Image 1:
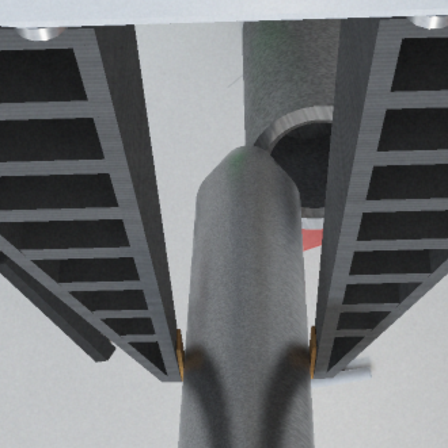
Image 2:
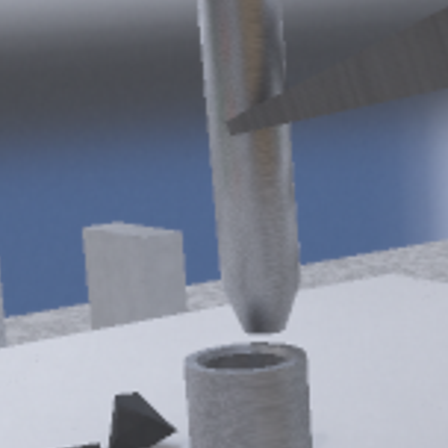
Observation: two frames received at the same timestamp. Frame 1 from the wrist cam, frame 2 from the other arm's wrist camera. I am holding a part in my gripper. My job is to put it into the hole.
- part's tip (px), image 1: (248, 167)
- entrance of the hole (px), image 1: (318, 171)
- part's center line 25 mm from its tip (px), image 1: (247, 229)
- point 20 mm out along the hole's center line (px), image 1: (324, 218)
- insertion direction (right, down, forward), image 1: [-0.01, -0.75, 0.67]
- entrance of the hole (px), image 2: (244, 357)
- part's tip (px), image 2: (264, 330)
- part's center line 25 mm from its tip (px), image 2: (258, 253)
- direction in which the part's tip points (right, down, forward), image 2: [0.09, 0.98, 0.15]
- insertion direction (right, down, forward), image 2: [0.08, 0.98, 0.18]
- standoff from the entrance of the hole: 4.0 mm
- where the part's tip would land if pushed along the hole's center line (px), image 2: (265, 342)
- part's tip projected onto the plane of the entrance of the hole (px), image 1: (248, 158)

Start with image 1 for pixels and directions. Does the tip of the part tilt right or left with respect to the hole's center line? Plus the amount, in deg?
1 degree right

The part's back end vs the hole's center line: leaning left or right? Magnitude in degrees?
1 degree left

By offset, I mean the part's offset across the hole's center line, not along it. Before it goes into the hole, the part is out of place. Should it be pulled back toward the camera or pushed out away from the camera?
Pushed out
